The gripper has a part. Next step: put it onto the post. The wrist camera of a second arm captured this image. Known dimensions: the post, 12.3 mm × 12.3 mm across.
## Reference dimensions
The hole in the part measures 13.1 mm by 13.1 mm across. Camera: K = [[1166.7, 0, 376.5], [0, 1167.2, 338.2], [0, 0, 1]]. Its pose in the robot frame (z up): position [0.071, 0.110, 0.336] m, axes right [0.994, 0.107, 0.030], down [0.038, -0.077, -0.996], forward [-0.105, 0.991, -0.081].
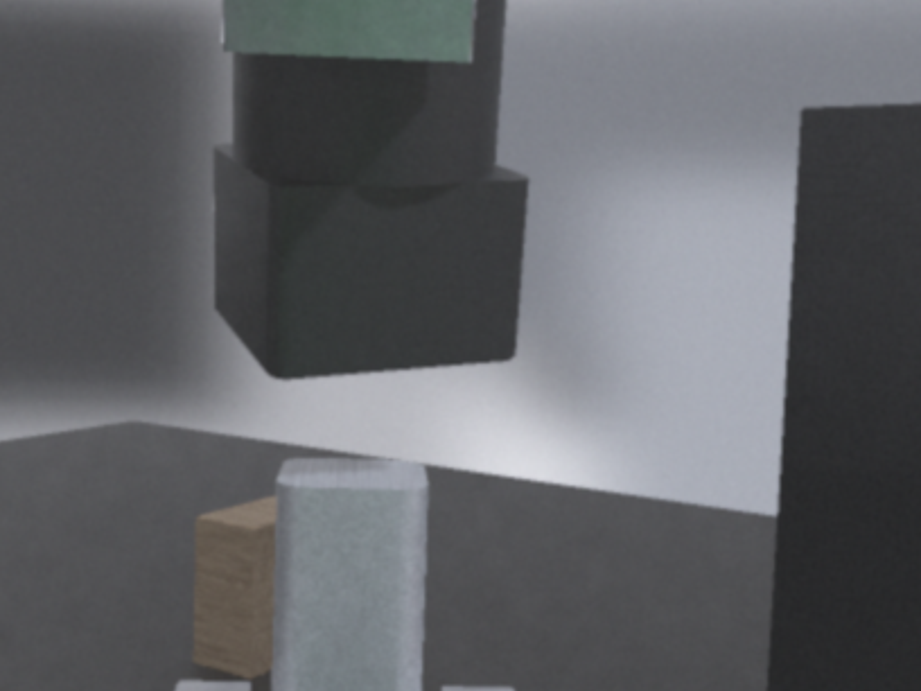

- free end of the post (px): (353, 472)
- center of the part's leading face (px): (357, 332)
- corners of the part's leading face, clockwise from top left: (211, 307), (424, 294), (522, 361), (270, 383)
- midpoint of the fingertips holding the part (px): (370, 40)
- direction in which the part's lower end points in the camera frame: [-0.04, 0.95, 0.30]
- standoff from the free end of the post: 11.7 mm
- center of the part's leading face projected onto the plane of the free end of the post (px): (353, 469)

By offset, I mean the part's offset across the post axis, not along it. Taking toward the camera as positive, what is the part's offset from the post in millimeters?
-1.6 mm

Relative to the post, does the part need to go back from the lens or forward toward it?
Forward toward the lens, 1.6 mm.

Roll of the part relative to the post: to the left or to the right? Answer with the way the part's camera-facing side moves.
right

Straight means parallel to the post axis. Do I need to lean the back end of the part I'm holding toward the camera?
No.

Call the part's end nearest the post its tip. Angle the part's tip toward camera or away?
toward

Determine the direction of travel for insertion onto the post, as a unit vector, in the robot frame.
[0.00, 0.00, -1.00]

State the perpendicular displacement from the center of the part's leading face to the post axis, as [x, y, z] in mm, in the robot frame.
[0.1, -1.6, 0.0]

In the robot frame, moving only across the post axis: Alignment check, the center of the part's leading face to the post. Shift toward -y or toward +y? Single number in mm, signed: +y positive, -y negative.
-1.6

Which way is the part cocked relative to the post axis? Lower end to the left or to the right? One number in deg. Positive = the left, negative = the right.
0

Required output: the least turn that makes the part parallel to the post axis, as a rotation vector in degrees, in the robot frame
[-12, -2, 0]

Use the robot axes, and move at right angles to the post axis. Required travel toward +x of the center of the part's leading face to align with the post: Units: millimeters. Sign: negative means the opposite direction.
+0.1

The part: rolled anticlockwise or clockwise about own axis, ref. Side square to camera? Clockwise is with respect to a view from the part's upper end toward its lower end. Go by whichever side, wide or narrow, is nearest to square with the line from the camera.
anticlockwise
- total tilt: 13°
